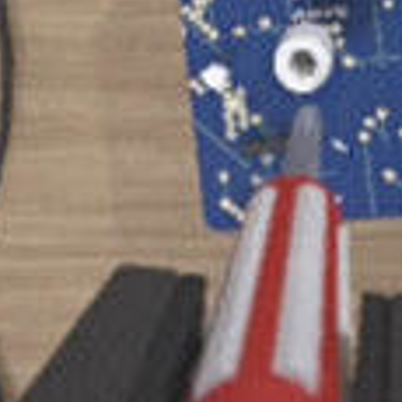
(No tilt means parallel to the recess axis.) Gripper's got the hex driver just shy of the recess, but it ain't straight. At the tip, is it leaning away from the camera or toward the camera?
Away
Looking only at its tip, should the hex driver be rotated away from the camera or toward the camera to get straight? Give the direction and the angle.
Toward the camera, 12°
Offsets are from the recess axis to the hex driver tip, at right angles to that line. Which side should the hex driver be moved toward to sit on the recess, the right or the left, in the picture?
left
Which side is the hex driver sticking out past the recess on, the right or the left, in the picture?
right
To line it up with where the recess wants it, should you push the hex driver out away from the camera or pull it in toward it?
Pull in
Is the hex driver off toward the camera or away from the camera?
away from the camera
